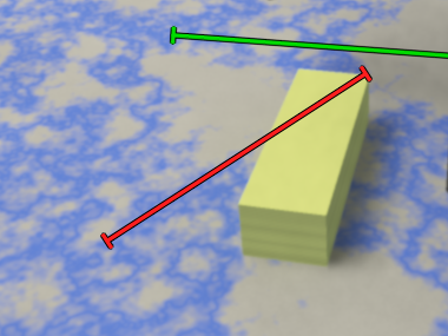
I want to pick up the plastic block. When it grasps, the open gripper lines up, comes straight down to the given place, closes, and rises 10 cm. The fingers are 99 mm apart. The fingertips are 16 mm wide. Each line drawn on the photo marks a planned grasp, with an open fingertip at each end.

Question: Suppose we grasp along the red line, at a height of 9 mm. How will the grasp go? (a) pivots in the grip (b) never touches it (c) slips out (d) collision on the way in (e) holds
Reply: c
